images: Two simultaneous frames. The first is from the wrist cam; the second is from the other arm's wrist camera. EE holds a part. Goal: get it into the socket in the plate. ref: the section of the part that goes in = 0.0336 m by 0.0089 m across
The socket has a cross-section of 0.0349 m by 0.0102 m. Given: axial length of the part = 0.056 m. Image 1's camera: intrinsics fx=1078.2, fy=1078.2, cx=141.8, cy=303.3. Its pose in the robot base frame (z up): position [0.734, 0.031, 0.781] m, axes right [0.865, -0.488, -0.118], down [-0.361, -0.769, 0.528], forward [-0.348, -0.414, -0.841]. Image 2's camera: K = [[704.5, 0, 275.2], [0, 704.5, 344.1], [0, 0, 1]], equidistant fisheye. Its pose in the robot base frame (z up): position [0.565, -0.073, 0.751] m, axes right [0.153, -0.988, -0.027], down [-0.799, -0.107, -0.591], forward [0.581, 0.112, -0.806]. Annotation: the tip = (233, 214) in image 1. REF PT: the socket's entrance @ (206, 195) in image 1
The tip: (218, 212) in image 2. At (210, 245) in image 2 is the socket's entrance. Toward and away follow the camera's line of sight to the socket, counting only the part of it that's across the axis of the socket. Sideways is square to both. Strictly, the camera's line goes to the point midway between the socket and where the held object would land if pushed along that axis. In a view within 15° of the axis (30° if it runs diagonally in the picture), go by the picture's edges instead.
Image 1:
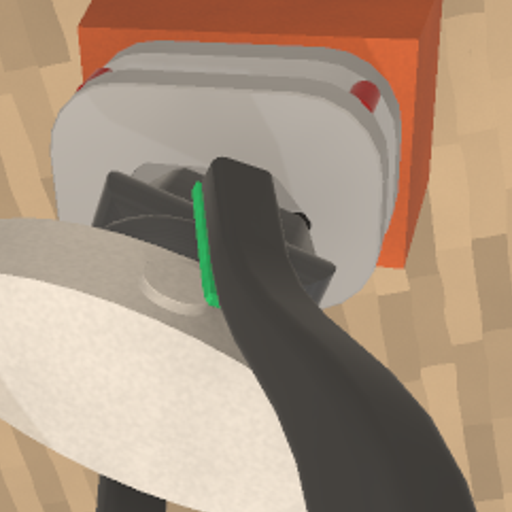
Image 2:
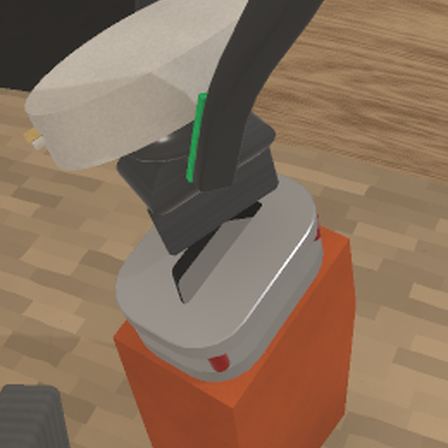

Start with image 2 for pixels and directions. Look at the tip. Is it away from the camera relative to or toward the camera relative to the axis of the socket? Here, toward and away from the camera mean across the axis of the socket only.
away
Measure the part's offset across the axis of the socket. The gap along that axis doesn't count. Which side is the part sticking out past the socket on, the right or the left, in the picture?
right
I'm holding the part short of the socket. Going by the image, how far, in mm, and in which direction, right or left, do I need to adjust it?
5 mm, left
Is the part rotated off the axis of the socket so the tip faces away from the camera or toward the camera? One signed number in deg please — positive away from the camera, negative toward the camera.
-5
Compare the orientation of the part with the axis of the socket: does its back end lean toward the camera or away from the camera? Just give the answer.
away
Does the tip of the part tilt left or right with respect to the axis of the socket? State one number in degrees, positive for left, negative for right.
0
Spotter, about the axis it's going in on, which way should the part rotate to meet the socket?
Counterclockwise
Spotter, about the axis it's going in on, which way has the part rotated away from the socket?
Clockwise
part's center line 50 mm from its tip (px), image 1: (142, 376)
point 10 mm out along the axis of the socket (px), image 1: (188, 223)
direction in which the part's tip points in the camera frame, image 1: [0.29, -0.45, 0.84]
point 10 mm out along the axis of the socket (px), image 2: (201, 223)
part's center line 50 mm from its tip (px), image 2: (158, 57)
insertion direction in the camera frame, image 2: [0.15, 0.43, 0.89]
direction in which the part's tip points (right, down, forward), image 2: [0.18, 0.50, 0.85]
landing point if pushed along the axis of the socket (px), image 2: (223, 226)
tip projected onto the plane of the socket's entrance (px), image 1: (244, 196)
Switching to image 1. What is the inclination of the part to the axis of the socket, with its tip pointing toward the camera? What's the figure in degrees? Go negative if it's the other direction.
-5
